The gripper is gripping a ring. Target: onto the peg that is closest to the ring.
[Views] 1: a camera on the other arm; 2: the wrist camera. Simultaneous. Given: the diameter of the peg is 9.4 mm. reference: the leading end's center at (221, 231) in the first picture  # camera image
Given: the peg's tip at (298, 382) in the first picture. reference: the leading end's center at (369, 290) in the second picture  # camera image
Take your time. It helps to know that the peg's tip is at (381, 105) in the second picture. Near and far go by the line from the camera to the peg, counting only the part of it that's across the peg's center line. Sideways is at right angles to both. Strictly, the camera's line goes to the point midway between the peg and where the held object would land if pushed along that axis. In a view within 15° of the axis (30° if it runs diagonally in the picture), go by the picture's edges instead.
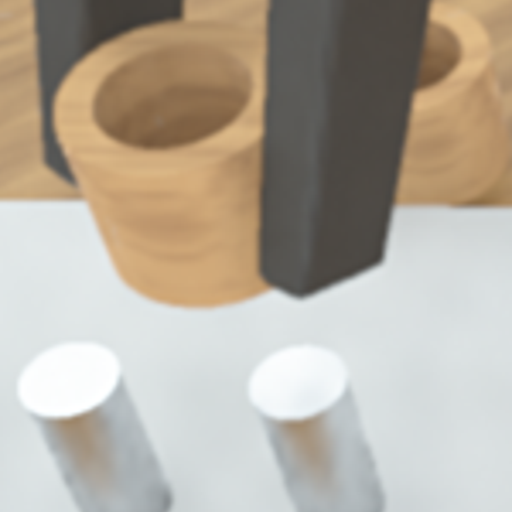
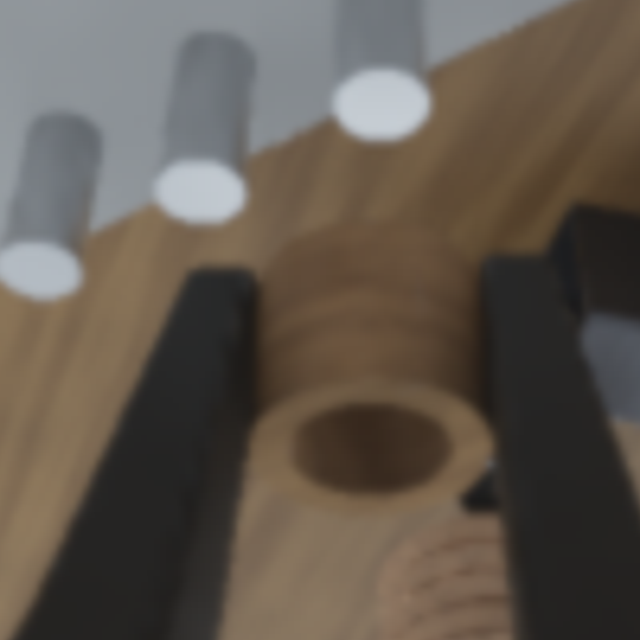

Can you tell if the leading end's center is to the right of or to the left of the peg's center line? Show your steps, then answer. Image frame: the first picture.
Leading end at (221, 231), peg at (298, 382)
Gap along the axis ≈ 22.3 mm
Pushed straight on, it lands at (277, 387)
Its miss has a component of 21.3 px to the left
Scale that way ≈ 10.49 px/mm
Offset = 21.3 / 10.49 = 2.0 mm
Final answer: Left

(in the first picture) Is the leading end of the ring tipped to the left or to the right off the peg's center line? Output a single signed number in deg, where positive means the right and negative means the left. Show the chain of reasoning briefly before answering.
Leading end at (221, 231)
10 mm back along its center line: (193, 152)
If it were straight, that would be at (192, 152)
The difference has a component of 0.7 px to the right
At about 11.88 px/mm, that's 0.7 / 11.88 = 0.1 mm
Its back end leans asin(0.1 / 10) = 1° that way, so its leading end points to the left
Final answer: -1
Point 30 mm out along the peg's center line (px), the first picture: (222, 165)
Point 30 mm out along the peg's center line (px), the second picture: (383, 349)
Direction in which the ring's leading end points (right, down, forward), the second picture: [-0.01, -0.70, 0.72]
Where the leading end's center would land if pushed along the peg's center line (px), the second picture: (369, 117)
